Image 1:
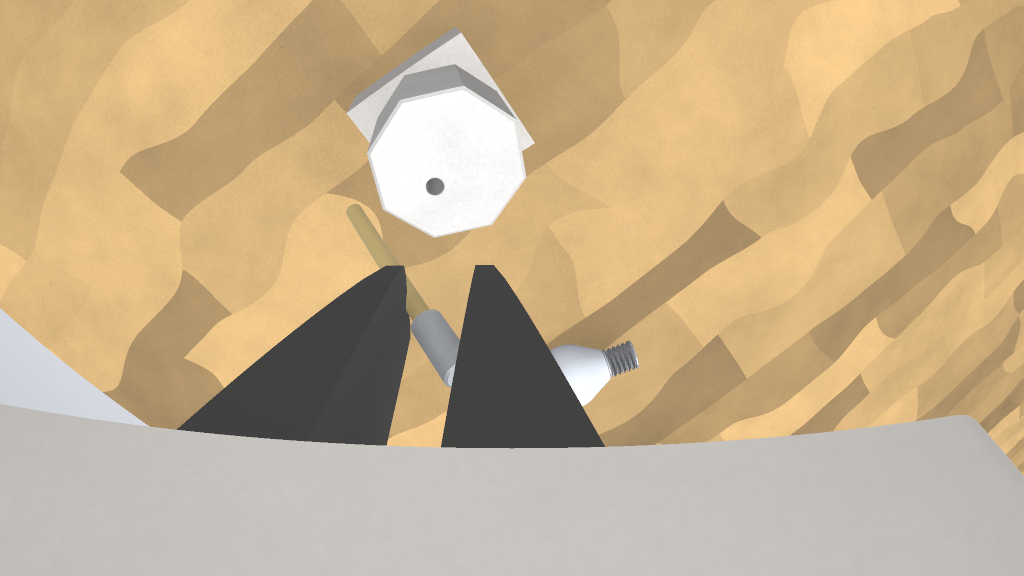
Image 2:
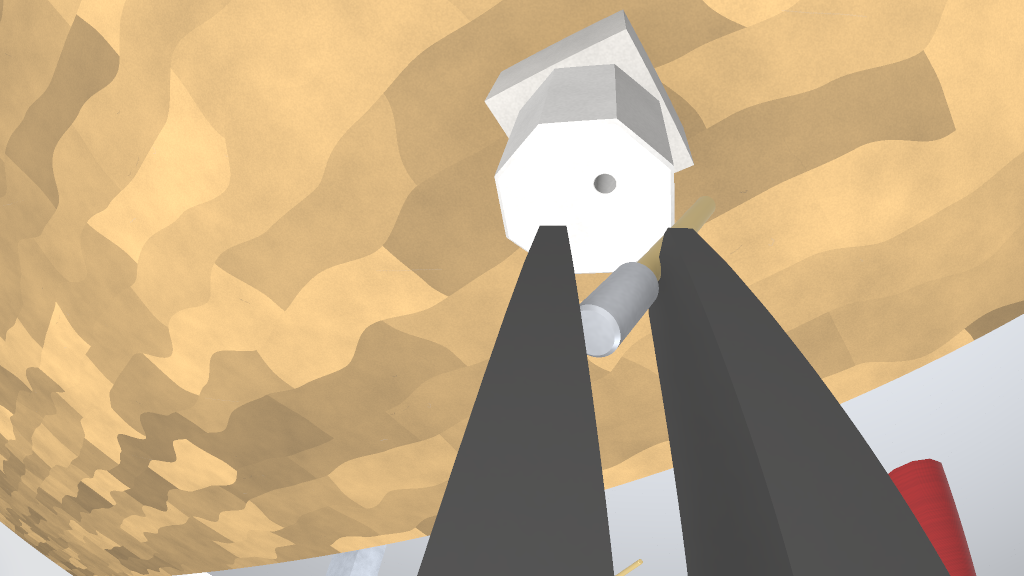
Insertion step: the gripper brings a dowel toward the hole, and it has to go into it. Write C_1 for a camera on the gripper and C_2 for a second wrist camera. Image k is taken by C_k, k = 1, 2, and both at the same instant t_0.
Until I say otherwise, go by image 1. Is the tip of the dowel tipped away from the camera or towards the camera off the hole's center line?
Towards
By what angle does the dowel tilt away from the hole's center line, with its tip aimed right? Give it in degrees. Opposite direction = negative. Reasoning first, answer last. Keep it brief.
Tip at [353, 210]
50 mm back along its center line: [440, 344]
If it were straight, that would be at [326, 322]
The difference has a component of 115.6 px right
At about 5.61 px/mm, that's 115.6 / 5.61 = 20.6 mm
Its back end leans asin(20.6 / 50) = 24° that way, so its tip points left
Answer: -24
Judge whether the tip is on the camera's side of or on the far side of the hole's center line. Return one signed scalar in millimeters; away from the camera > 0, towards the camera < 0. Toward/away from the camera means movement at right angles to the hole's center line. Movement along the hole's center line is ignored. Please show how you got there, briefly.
Image 1: tip at [353, 210], hole at [435, 186]
Image 2: tip at [706, 205], hole at [605, 184]
Let g be the gap along the axis, d the offset away from image 1's camera, and s the offset to the right in image 1
s ≈ -19.9 mm
In image 1 it looks 3.9 mm out along the axis: 0.34 g + 0.92 d + 0.19 s = 3.9
In image 2 it looks 3.4 mm out along the axis: 0.47 g - 0.86 d - 0.22 s = 3.4
Solving: g = 7.9 mm, d = 5.4 mm
Answer: 5.4
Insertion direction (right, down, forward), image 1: [-0.15, -0.50, 0.85]
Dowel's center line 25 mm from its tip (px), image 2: [673, 242]
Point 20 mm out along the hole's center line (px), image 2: [603, 235]
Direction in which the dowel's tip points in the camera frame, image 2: [0.51, -0.37, 0.78]
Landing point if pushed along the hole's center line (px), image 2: [701, 187]
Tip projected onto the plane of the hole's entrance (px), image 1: [356, 199]
